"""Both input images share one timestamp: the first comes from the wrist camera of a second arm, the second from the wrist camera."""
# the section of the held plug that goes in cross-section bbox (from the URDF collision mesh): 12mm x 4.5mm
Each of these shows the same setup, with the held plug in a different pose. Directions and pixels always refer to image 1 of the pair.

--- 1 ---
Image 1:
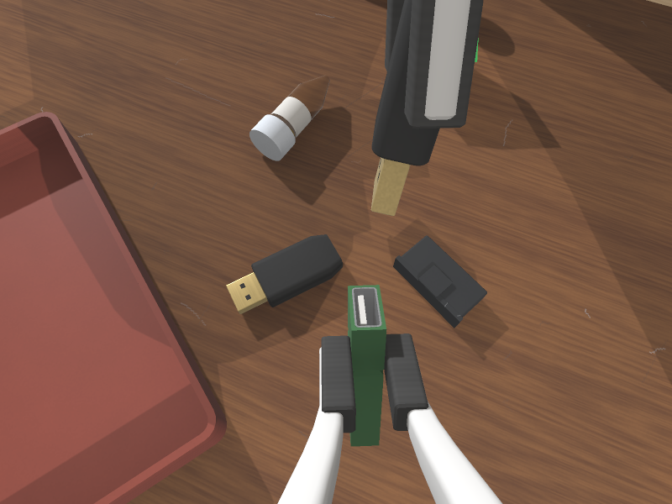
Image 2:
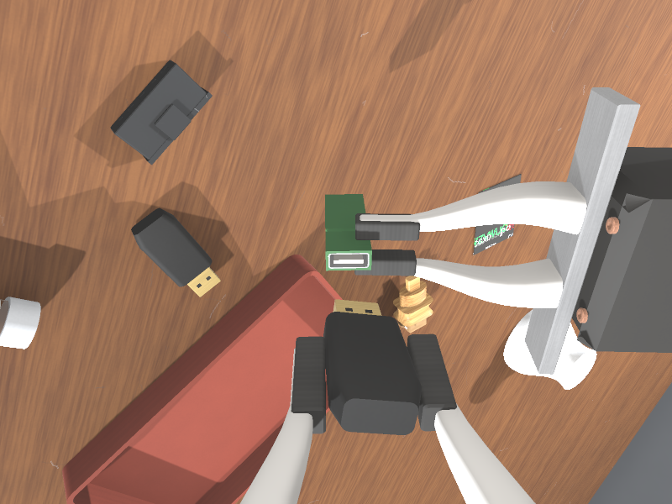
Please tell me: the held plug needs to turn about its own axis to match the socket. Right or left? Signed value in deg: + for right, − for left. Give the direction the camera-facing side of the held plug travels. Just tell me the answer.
9

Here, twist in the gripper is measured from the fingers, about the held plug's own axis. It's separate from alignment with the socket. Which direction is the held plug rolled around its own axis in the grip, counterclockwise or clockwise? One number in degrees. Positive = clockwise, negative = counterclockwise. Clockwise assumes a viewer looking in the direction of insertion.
8

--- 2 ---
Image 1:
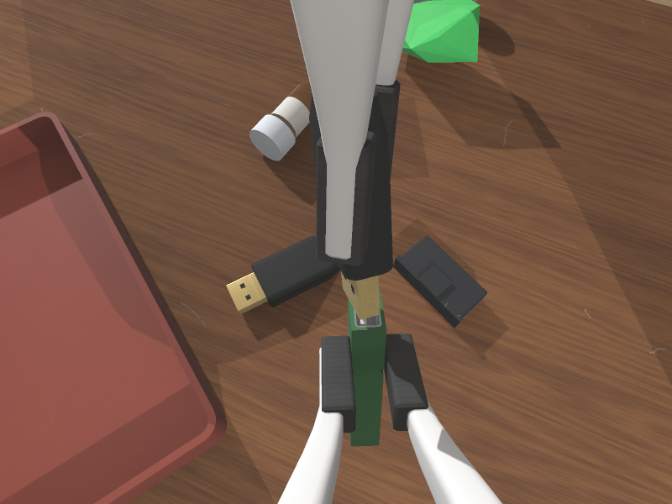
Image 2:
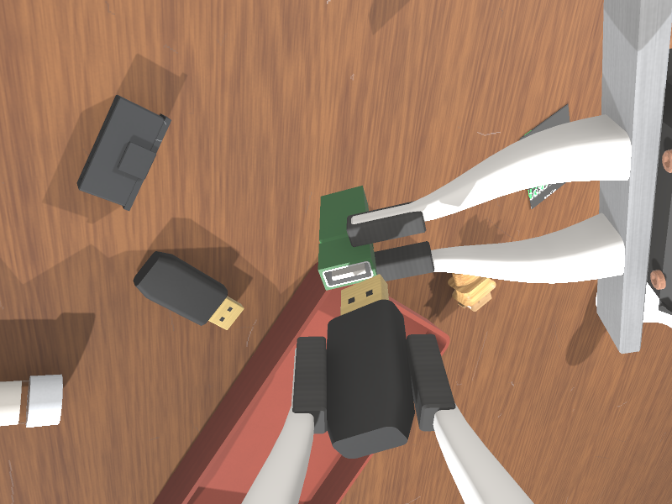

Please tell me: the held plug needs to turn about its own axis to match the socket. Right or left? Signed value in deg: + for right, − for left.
-15

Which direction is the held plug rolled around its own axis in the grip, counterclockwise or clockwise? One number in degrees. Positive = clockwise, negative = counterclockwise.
-31

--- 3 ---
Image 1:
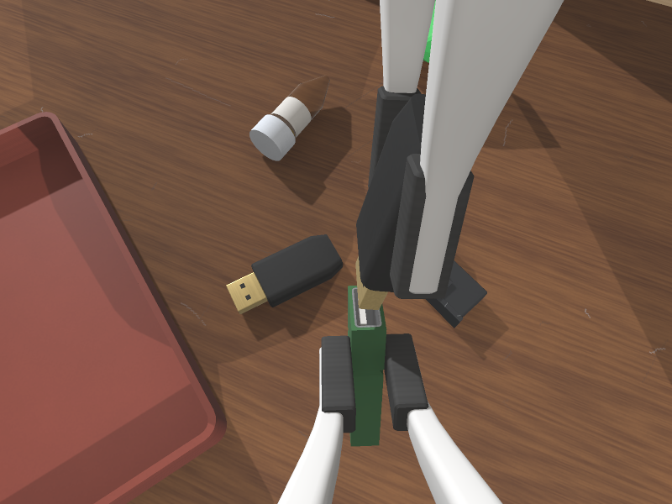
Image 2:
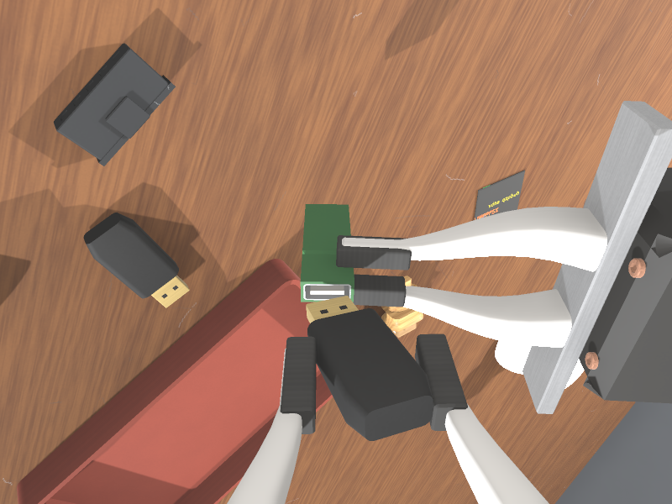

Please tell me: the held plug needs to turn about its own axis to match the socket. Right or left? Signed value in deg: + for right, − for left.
-2

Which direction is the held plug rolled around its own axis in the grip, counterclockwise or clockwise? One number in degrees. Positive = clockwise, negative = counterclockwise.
-2

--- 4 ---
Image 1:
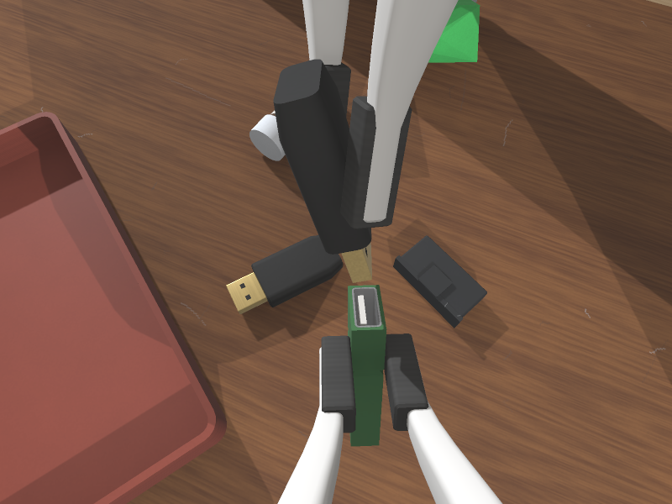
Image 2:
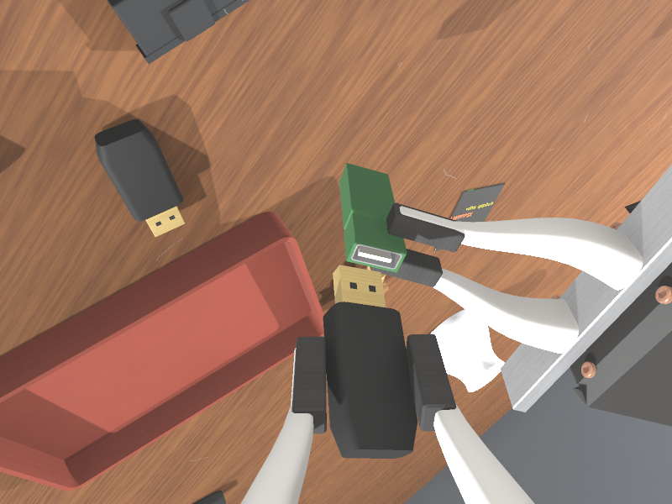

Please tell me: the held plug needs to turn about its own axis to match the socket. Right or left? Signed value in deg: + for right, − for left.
5

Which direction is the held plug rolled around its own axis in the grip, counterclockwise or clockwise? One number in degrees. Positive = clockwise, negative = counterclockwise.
23
